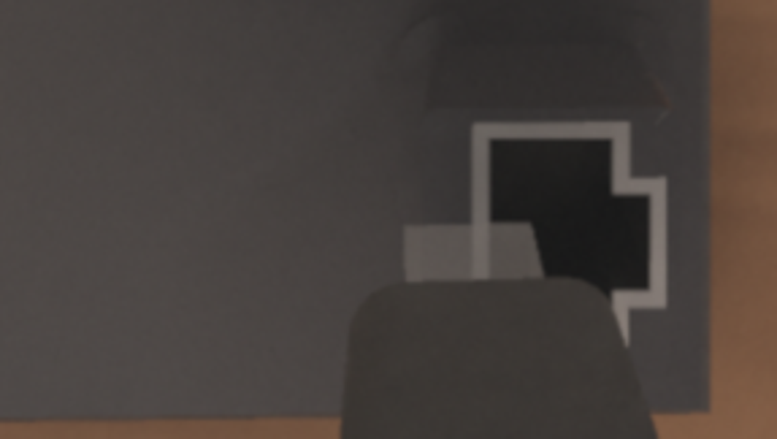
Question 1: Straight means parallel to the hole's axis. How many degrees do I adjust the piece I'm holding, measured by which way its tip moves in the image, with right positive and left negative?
2.1°
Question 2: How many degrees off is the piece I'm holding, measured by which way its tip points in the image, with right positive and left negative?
-2.1°
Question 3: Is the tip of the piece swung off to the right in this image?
No.
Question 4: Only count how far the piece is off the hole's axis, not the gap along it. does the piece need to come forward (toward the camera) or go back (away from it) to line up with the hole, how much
forward, 0.9 mm
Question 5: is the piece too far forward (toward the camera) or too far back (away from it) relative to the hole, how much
too far back, 0.9 mm
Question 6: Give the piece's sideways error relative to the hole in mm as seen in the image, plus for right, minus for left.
-5.1 mm
